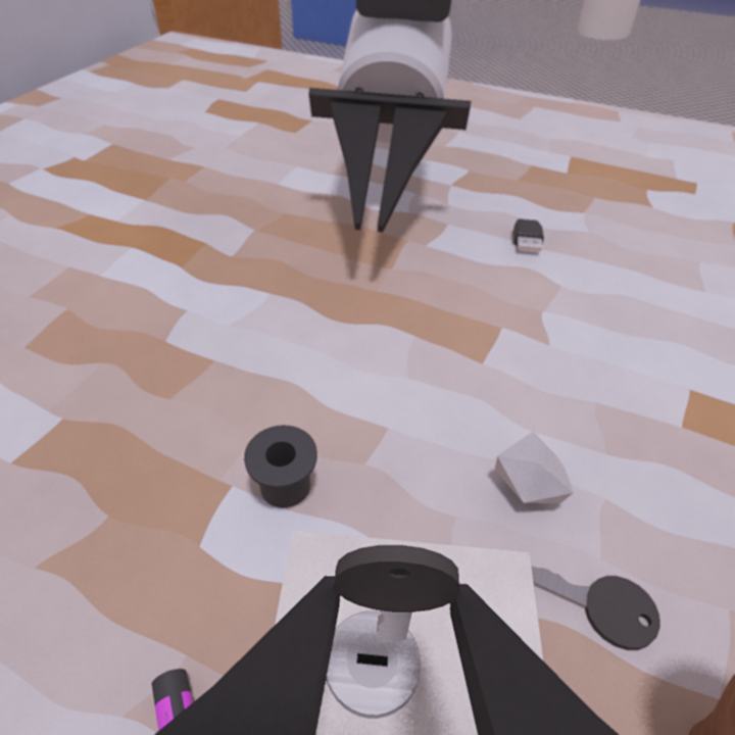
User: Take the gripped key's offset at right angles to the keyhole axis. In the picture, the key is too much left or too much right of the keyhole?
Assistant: Too much right
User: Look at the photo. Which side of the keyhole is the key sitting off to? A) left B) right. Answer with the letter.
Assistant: B
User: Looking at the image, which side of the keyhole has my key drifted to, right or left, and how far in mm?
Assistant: Right, 3 mm
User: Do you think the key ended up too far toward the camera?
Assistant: Yes
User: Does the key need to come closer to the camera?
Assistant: No.
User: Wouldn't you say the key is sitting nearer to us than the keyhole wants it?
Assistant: Yes
